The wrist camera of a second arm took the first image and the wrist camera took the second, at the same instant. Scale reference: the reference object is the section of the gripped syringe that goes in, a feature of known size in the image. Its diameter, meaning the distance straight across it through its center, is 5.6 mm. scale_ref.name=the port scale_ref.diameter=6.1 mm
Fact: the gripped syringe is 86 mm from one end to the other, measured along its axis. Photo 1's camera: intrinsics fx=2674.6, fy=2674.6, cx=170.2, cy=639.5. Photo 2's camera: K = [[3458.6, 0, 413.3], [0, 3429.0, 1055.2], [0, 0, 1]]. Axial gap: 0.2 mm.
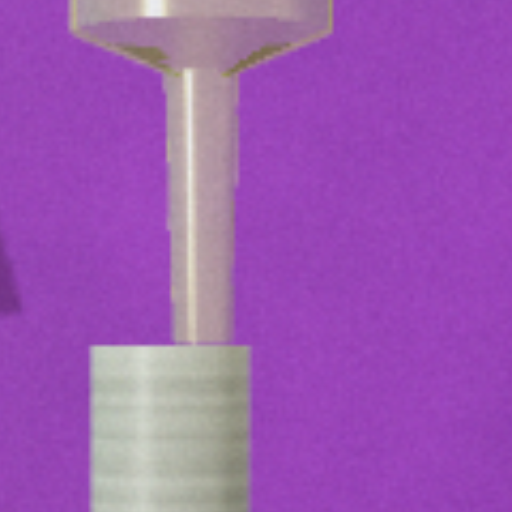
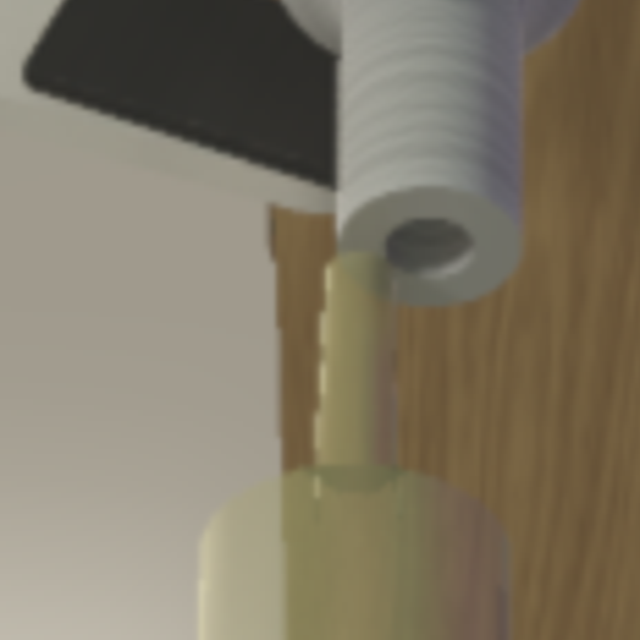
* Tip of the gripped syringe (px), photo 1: (202,343)
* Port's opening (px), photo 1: (170,345)
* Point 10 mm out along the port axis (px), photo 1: (170,215)
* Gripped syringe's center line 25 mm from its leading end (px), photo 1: (201,8)
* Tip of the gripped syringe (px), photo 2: (359,272)
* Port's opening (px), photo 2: (429,247)
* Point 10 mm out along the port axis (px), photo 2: (428,367)
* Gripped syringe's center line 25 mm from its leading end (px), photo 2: (355,579)
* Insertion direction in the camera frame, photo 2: [0.01, -0.90, 0.45]
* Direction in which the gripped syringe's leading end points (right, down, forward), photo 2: [0.00, -0.89, 0.45]
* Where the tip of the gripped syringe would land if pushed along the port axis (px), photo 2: (359,270)
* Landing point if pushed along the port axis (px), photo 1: (202,345)
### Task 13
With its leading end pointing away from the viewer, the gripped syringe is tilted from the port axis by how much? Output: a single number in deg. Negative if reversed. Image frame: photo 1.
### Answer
-0.2
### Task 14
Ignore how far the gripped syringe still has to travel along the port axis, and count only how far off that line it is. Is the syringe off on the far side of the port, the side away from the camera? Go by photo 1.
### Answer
No
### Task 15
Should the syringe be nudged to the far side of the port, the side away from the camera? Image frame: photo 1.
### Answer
Yes
